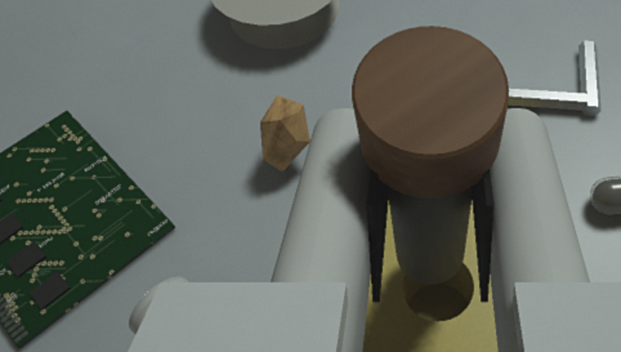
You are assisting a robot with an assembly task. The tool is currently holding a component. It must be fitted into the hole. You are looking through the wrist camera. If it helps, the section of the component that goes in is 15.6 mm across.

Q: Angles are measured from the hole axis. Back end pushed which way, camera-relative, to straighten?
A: Away from the camera.

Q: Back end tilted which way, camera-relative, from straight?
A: Toward the camera.

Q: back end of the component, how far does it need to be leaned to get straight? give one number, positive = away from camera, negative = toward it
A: +6°

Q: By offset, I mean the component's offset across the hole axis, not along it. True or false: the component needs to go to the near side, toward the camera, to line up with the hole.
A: True

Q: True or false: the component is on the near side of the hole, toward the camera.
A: False

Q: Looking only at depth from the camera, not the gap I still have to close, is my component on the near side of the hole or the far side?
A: It's on the far side.

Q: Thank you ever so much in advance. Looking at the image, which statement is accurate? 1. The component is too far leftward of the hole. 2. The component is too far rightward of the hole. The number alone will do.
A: 1

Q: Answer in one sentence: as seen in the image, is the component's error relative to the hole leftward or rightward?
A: Its error is leftward.

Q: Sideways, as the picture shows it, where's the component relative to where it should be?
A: Too far left
